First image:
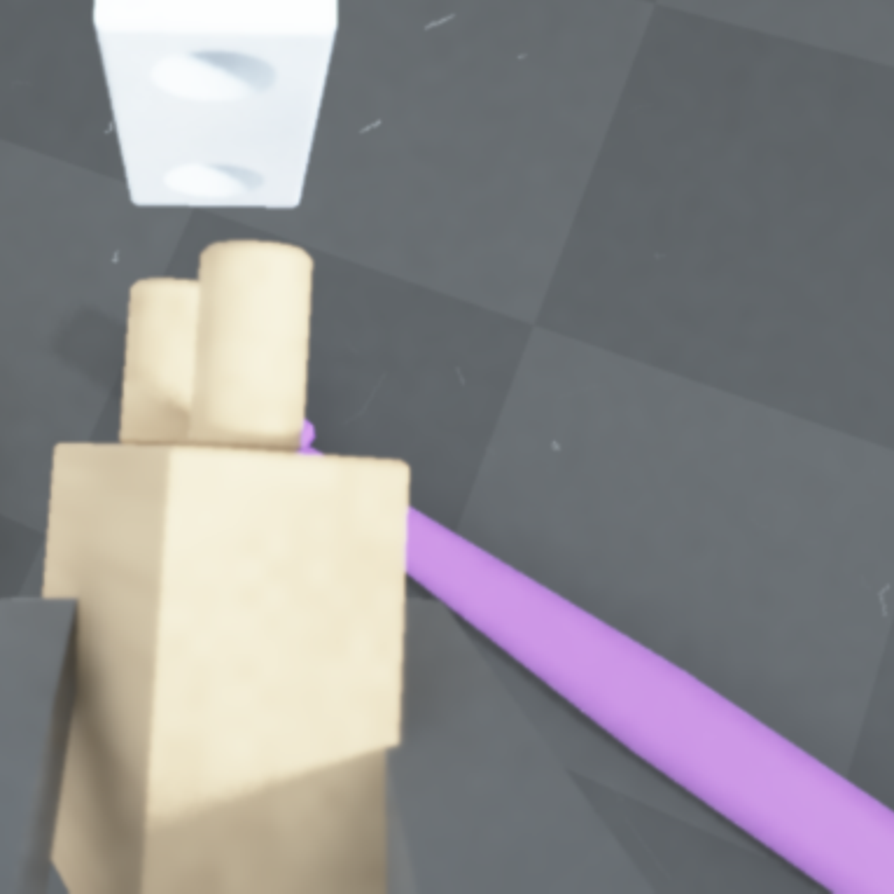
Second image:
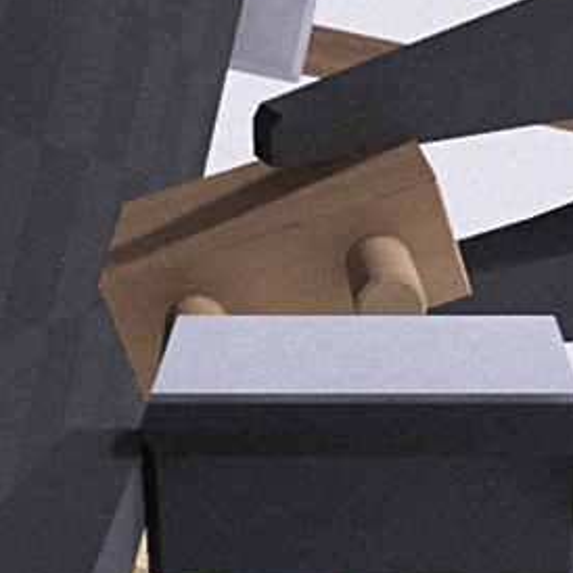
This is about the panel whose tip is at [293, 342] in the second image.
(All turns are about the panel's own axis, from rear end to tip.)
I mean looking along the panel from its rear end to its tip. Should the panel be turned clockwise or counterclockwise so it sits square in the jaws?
counterclockwise

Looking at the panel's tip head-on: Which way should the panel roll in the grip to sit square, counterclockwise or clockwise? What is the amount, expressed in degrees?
16.6° clockwise

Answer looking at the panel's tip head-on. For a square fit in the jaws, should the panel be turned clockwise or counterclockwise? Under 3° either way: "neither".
clockwise
